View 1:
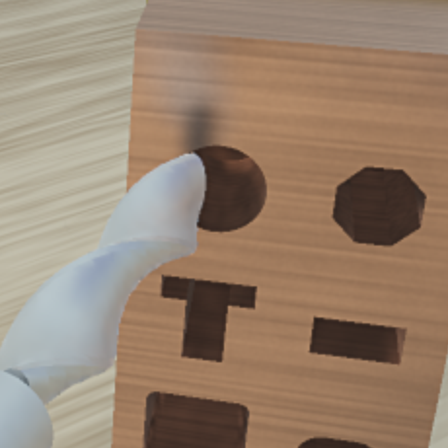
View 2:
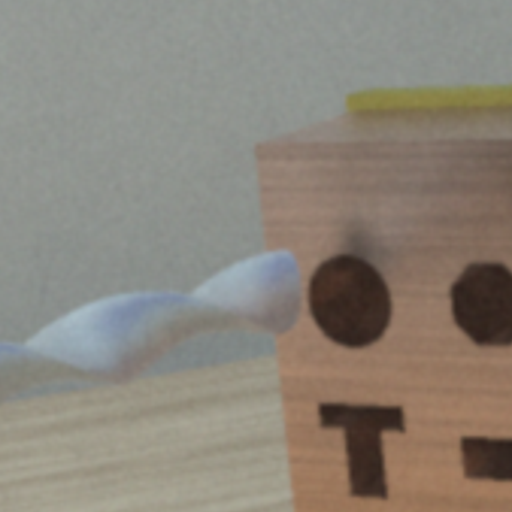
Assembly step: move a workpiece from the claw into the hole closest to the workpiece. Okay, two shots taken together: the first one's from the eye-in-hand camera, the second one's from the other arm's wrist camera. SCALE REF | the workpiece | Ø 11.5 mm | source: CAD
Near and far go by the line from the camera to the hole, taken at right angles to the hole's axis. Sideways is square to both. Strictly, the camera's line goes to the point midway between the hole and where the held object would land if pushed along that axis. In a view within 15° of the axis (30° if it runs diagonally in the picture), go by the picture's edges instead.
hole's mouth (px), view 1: (217, 189)
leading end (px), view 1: (186, 191)
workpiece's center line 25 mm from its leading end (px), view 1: (119, 272)
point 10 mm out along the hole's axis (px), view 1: (212, 221)
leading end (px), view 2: (287, 289)
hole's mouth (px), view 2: (349, 301)
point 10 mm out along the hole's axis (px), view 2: (314, 318)
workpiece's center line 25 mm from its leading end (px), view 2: (156, 329)
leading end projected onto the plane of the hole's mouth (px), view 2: (323, 273)
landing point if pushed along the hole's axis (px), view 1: (192, 161)
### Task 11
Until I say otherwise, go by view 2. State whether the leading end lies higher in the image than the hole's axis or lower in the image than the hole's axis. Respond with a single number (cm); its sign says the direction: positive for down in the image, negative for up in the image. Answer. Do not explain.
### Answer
-0.52
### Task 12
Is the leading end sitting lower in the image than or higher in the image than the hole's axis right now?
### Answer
higher
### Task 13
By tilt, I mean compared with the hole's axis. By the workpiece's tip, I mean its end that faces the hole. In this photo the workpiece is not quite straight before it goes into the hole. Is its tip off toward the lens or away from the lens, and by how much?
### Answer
Toward the lens, 11°
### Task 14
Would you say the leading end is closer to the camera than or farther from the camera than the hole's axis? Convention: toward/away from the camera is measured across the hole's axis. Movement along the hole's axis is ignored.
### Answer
farther
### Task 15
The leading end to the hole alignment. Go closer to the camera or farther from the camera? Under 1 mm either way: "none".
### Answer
closer
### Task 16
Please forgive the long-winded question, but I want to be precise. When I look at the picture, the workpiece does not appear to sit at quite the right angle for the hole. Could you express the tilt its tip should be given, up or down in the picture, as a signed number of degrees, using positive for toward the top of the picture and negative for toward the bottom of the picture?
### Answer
+5°
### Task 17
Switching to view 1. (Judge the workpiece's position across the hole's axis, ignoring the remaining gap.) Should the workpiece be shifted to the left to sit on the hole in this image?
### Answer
No
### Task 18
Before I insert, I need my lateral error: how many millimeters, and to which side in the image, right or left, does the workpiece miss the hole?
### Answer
4.2 mm, left
